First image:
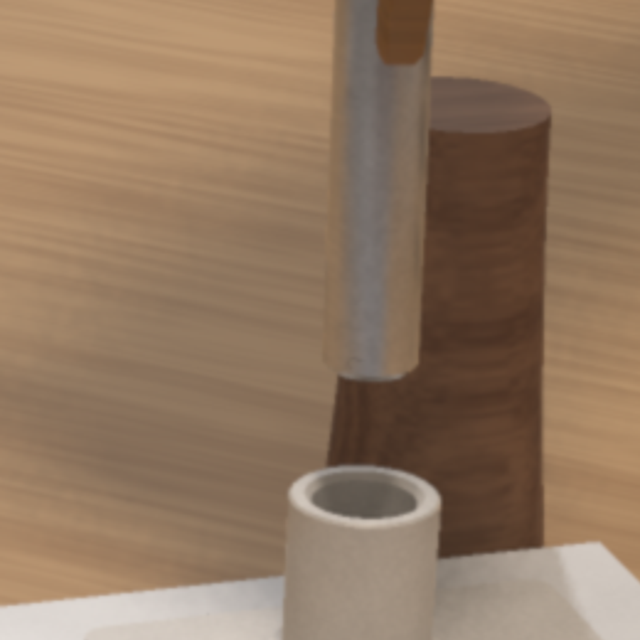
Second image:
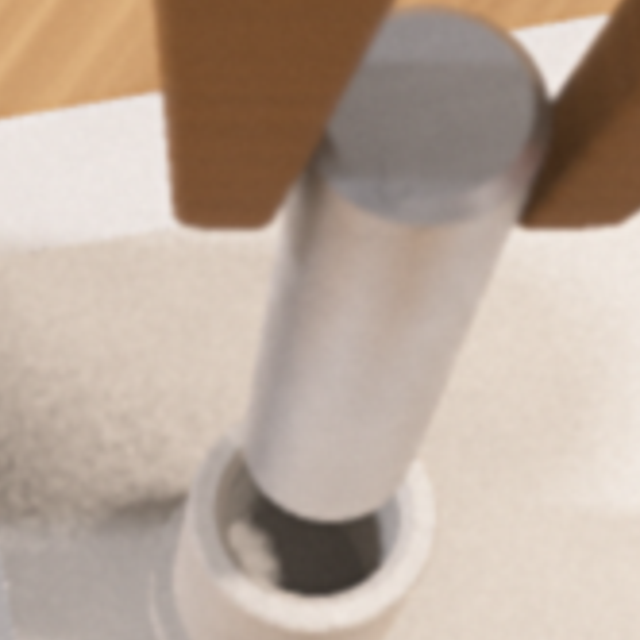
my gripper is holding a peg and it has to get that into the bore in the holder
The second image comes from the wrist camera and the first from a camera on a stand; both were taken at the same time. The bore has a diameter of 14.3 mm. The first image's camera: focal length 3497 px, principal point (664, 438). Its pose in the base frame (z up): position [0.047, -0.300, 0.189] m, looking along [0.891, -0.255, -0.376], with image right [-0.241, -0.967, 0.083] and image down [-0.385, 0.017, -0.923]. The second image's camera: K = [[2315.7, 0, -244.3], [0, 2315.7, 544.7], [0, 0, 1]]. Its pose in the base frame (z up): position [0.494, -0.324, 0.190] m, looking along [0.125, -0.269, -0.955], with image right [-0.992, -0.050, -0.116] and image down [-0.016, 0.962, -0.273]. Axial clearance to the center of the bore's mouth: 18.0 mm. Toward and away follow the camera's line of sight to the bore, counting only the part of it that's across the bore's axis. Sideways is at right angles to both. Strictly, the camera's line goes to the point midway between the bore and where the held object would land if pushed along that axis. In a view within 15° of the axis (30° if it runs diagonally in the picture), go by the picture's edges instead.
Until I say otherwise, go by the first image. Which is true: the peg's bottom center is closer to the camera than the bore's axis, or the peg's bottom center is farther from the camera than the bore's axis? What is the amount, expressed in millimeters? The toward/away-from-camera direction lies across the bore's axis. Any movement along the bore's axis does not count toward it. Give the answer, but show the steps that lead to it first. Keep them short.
The first image: bottom at (370, 367), bore at (364, 494)
The second image: bottom at (327, 443), bore at (313, 511)
Let g be the gap along the axis, d the offset away from the first image's camera, and s the offset to the right in the first image
s ≈ -0.2 mm
In the first image it looks 16.9 mm out along the axis: 0.92 g + 0.4 d = 16.9
In the second image it looks -0.9 mm across the axis (right is positive): -0.98 d - 0.18 s = -0.9
Solving: g = 18.0 mm, d = 1.0 mm
=> farther, 1.0 mm

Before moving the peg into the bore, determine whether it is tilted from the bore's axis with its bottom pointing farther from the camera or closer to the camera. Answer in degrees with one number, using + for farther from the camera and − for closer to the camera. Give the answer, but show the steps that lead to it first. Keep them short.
If it were straight, the peg would be seen about 69° from end-on
It's seen about 70° from end-on
Its rear end leans 70 - 69 = 1° farther from the camera, so its bottom points closer to the camera
=> -1

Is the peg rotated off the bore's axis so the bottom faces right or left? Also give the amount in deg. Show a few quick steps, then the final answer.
Bottom at (370, 367)
30 mm back along its center line: (378, 149)
If it were straight, that would be at (381, 151)
The difference has a component of 3.2 px left
At about 7.75 px/mm, that's 3.2 / 7.75 = 0.4 mm
Its rear end leans asin(0.4 / 30) = 1° that way, so its bottom points right
=> right, 1°
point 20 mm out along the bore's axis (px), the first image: (372, 355)
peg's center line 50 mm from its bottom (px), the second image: (411, 163)
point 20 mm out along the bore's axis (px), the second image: (344, 434)
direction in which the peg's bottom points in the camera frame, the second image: [0.14, 0.27, 0.95]
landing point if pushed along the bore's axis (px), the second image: (301, 511)
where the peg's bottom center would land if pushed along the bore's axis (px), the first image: (363, 491)
